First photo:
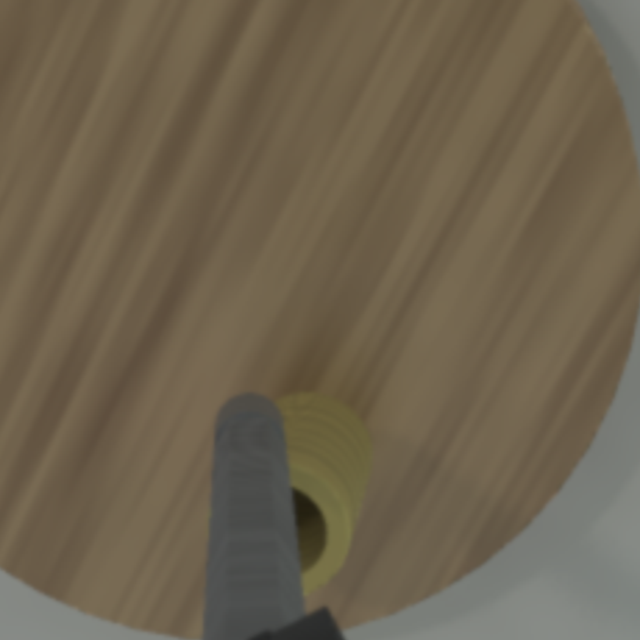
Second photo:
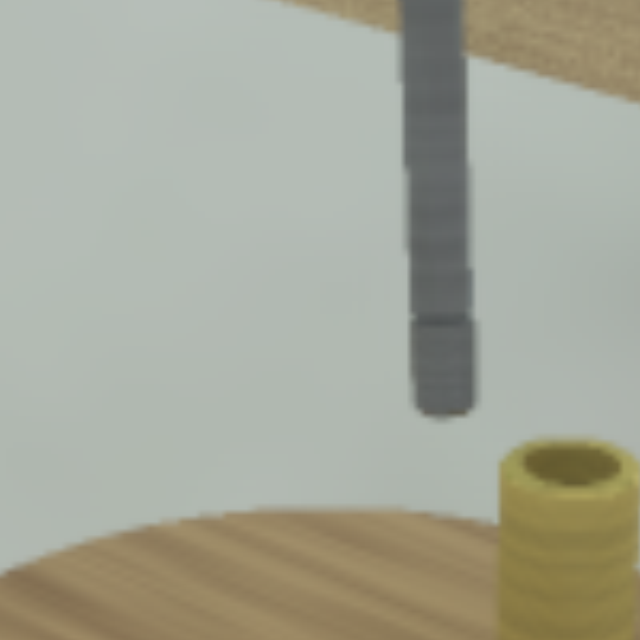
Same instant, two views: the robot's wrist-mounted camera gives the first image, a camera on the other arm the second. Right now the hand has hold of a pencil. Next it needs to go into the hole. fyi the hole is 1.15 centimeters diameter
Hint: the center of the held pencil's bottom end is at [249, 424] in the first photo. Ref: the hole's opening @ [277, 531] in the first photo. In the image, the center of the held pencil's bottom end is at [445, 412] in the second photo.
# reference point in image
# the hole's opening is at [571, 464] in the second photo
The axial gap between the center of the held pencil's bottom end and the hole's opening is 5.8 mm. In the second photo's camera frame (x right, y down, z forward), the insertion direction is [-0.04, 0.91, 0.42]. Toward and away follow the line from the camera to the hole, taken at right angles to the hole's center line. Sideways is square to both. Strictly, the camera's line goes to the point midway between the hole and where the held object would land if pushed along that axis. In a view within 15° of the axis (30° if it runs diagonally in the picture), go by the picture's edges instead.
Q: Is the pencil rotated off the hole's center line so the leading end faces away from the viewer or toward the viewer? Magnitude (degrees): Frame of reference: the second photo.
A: toward, 10 deg
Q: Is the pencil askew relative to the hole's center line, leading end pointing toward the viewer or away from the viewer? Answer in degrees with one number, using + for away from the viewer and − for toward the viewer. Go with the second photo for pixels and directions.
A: -10
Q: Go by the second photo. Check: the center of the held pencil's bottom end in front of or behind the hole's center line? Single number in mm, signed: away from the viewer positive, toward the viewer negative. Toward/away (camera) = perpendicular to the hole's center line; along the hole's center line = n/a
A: 1
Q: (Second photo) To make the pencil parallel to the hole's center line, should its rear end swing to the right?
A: yes
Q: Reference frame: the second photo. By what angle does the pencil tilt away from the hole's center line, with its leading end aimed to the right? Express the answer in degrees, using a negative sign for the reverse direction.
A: 3
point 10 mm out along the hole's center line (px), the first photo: [264, 564]
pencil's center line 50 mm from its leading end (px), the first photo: [252, 554]
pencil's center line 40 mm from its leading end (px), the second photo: [433, 57]
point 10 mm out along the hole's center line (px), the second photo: [575, 384]
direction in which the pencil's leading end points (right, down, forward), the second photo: [0.02, 0.97, 0.25]
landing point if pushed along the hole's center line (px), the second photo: [444, 459]
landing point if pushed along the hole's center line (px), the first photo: [257, 409]
